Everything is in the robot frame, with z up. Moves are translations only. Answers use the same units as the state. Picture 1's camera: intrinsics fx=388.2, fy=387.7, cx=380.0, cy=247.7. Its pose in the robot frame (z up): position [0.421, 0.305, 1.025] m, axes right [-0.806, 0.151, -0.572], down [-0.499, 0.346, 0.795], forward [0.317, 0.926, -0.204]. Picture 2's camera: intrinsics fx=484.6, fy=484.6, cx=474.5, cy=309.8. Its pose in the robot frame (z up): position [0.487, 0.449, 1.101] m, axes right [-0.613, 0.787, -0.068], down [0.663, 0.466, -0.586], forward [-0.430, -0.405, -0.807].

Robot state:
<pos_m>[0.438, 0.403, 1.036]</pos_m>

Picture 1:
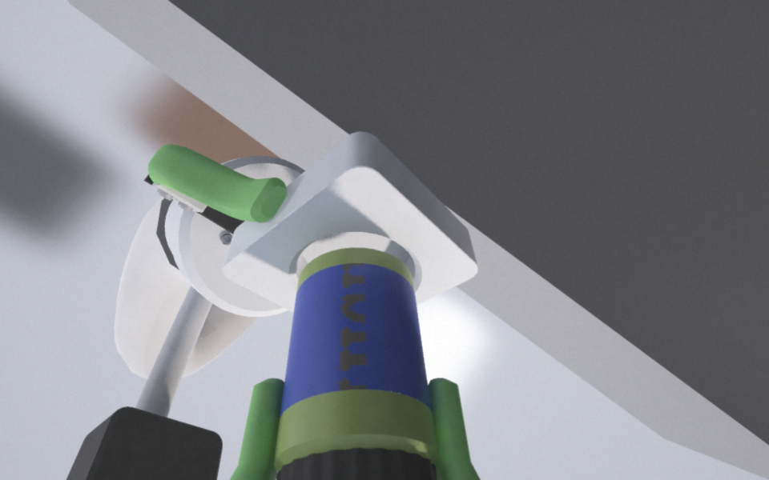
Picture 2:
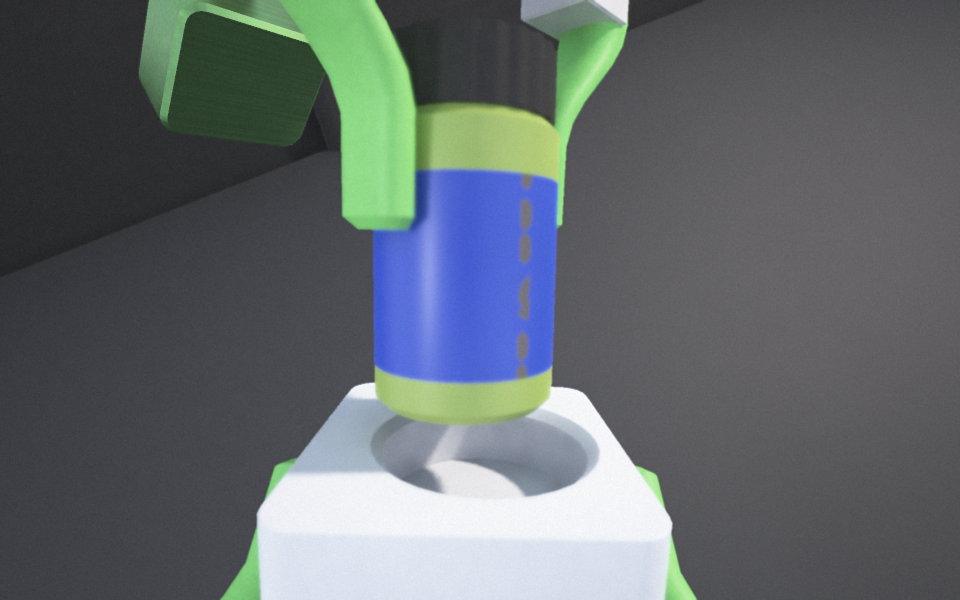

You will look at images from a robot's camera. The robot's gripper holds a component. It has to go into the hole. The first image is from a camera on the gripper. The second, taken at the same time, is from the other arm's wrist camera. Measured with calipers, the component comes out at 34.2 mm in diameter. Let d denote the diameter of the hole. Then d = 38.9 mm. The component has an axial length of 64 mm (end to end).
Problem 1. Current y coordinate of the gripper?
0.403 m

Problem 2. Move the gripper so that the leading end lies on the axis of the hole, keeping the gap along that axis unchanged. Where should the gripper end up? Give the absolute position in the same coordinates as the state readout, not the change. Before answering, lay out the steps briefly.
Now at [0.438, 0.403, 1.036]
Move by [0.000, 0.006, 0.003]
x: 0.438 + 0.000 = 0.438
y: 0.403 + 0.006 = 0.409
z: 1.036 + 0.003 = 1.039
Answer: [0.438, 0.409, 1.039]
